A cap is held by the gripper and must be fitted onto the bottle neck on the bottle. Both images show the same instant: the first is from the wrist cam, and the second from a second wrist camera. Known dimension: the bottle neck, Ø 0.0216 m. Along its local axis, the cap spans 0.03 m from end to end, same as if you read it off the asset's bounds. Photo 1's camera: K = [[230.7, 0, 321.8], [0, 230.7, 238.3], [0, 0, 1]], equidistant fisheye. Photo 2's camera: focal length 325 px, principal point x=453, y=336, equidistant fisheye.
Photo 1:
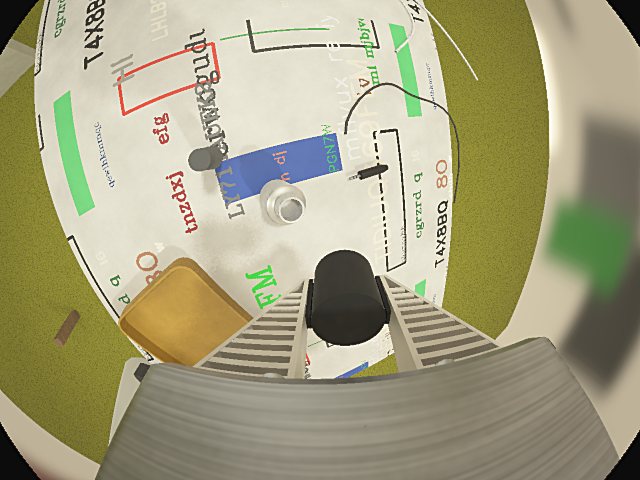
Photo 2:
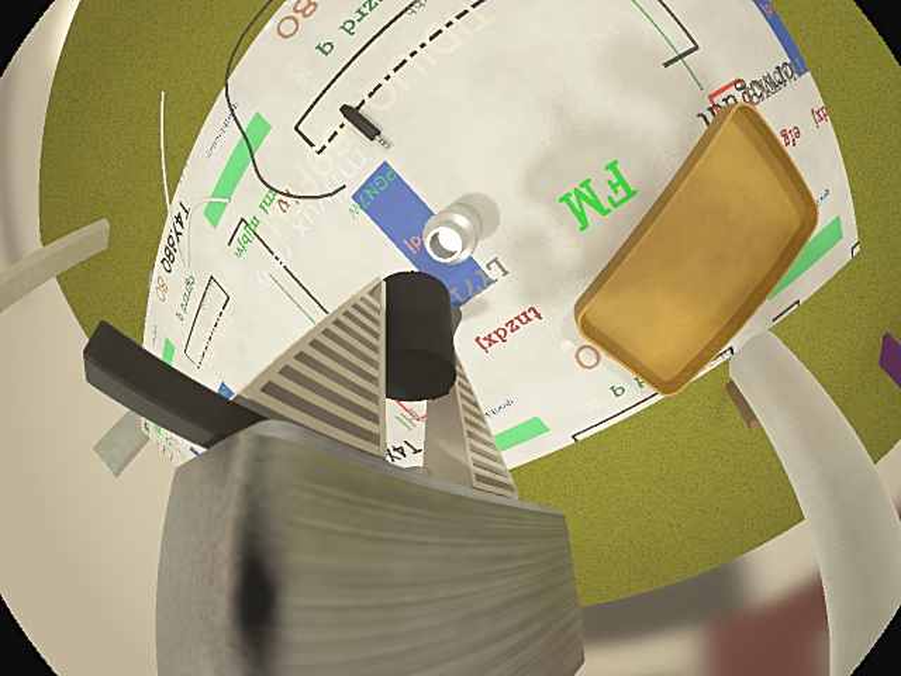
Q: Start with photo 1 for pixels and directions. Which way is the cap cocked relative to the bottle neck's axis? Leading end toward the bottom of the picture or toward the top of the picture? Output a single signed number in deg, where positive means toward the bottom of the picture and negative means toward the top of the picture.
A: -2
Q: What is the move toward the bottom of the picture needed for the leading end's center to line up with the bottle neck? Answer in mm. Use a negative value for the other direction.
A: -8.3
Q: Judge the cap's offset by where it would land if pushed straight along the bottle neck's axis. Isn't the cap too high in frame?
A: No
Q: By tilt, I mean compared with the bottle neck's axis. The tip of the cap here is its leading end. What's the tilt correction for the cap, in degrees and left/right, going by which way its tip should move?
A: 23° left
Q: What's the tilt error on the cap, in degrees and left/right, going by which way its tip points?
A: 23° right
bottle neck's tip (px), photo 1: x=291, y=210
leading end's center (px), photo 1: x=343, y=275
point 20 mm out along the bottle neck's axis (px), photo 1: x=299, y=217
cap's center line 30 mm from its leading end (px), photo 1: x=348, y=322
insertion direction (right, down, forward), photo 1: [-0.38, -0.35, 0.86]
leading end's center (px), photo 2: x=411, y=301
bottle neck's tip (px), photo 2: x=443, y=244
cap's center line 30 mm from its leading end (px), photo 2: x=408, y=377
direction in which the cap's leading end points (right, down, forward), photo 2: [-0.06, -0.76, 0.65]
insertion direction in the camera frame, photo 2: [0.18, -0.50, 0.85]
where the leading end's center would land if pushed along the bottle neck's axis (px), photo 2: x=456, y=239
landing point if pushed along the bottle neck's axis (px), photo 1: x=291, y=220
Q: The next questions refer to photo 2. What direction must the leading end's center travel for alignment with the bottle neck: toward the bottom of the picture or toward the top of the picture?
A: down
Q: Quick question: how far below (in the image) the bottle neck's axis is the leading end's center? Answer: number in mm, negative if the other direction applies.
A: -3.8
